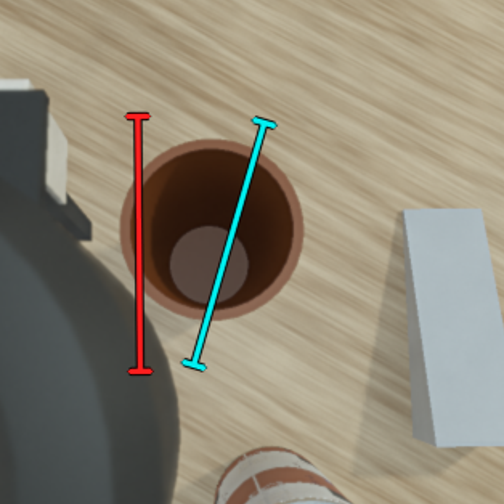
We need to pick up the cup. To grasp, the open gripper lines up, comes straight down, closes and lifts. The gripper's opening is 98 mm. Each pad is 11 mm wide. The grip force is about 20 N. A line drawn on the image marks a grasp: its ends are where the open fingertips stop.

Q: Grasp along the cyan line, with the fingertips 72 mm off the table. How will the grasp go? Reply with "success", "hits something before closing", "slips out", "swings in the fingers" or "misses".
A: success
